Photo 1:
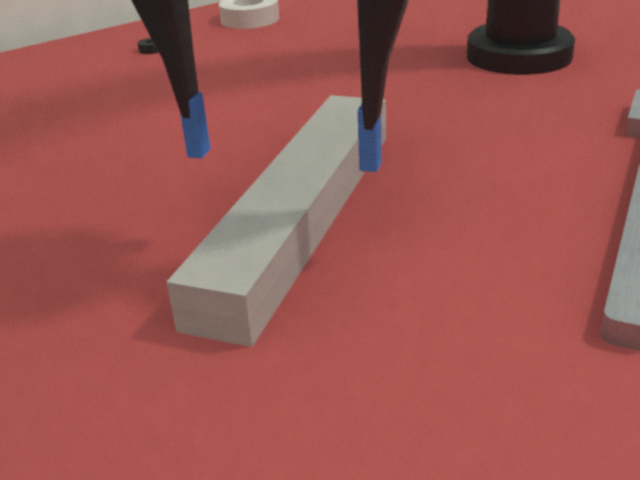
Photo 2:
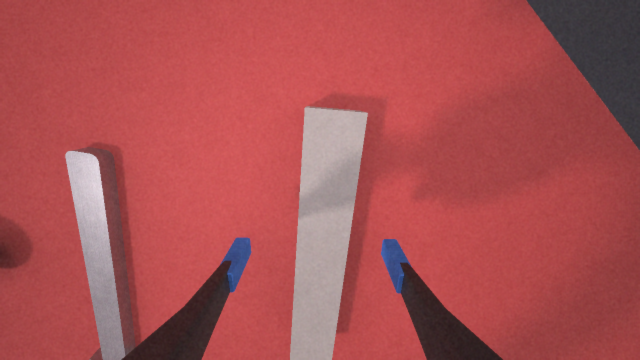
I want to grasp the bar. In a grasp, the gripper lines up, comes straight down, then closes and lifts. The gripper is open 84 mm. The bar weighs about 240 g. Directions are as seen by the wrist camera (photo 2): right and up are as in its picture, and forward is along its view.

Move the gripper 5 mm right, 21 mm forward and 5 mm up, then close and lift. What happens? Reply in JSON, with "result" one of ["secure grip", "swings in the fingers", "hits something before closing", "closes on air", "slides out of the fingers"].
{"result": "closes on air"}

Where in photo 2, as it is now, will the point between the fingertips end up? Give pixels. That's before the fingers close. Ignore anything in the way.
(323, 231)

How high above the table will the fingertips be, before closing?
33 mm

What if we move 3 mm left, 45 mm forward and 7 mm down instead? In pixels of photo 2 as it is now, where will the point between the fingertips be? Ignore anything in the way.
(313, 239)
